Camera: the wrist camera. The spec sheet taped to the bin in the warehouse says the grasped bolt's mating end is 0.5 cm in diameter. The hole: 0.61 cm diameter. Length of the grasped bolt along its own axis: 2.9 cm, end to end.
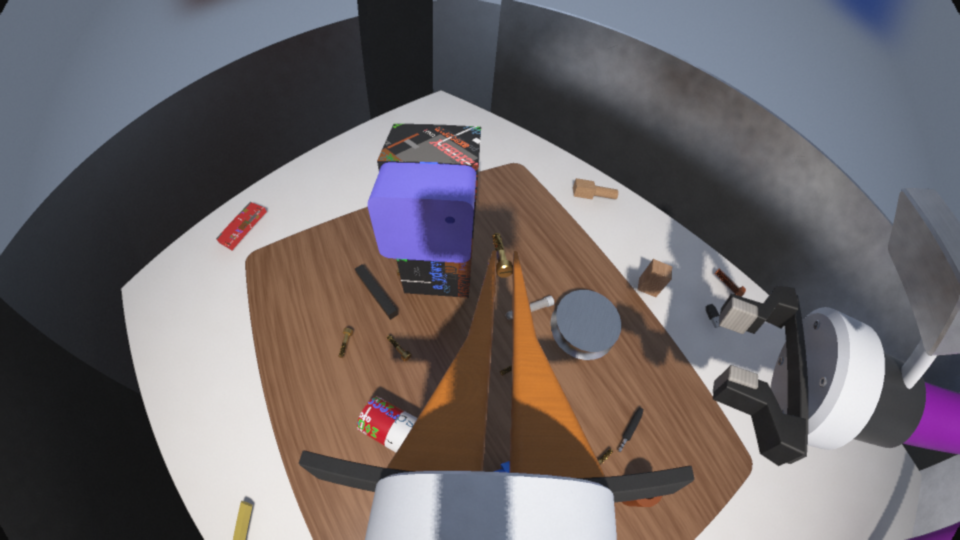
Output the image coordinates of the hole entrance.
(450, 220)
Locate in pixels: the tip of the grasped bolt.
(496, 235)
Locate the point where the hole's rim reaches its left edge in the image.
(444, 219)
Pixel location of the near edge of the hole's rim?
(450, 216)
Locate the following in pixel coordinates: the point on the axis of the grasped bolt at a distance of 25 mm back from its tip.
(504, 267)
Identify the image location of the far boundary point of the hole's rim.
(450, 223)
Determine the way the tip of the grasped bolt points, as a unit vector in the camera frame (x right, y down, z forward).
[-0.14, -0.75, 0.65]
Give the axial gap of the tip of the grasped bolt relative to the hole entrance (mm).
7.3 mm
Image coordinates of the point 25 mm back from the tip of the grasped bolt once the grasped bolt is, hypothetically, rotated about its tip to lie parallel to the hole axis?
(495, 270)
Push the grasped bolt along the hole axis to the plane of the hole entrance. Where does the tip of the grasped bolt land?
(496, 226)
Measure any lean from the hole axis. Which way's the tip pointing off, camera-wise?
Away from the camera.
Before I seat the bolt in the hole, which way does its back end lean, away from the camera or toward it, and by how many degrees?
Toward the camera, by 6 degrees.
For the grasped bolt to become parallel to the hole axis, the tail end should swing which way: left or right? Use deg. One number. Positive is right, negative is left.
-10
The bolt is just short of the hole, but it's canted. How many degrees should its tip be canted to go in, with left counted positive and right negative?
-10°
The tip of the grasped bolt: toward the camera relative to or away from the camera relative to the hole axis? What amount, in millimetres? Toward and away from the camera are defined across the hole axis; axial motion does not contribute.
away, 2.9 mm
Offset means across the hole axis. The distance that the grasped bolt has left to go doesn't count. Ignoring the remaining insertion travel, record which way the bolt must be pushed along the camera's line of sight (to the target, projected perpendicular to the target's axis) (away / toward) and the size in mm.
Toward, 2.9 mm
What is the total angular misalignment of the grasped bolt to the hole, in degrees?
11 degrees
